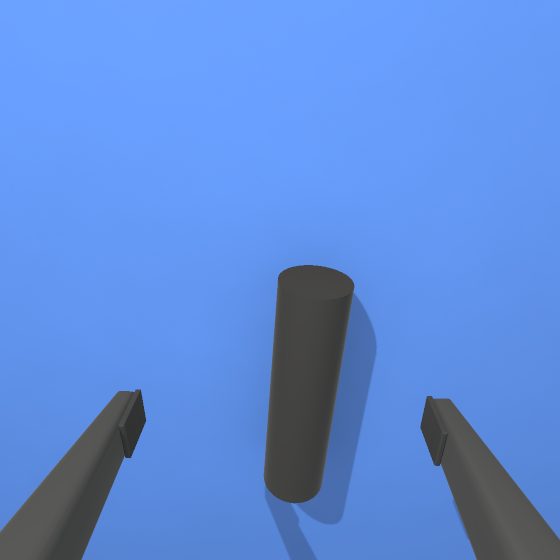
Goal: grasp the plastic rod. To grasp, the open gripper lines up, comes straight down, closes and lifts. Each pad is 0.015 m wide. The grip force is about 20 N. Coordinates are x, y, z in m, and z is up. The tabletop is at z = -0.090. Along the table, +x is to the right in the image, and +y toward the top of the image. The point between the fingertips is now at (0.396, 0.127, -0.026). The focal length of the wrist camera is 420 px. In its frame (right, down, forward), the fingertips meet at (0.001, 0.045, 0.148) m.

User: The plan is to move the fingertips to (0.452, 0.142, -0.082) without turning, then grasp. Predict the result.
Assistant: A finger hits the plastic rod on the way in.

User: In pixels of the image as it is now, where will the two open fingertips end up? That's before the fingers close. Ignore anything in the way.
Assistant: (298, 294) and (515, 298)

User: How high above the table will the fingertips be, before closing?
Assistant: 0.008 m

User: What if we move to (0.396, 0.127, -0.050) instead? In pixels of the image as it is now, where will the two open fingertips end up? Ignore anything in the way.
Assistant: (162, 362) and (405, 367)

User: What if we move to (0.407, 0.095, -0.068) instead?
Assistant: (203, 394) and (410, 399)

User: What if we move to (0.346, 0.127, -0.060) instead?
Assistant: (52, 347) and (281, 352)

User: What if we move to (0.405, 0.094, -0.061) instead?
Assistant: (194, 406) and (408, 411)

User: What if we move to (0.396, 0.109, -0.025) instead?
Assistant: (149, 443) and (416, 450)

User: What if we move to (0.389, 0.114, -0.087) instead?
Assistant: (170, 338) and (367, 342)
